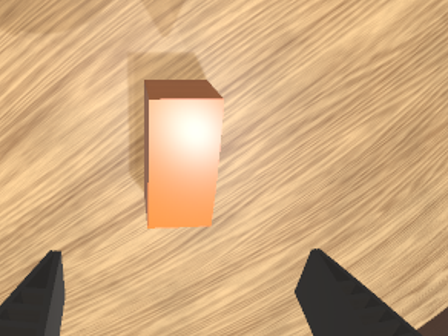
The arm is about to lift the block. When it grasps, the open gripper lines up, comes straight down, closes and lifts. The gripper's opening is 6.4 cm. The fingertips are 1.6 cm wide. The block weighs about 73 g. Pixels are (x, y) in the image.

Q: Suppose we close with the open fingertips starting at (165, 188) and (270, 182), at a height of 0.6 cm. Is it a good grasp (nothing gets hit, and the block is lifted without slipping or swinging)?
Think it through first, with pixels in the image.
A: Way in: a finger hits the block at (168, 204).
Answer: No
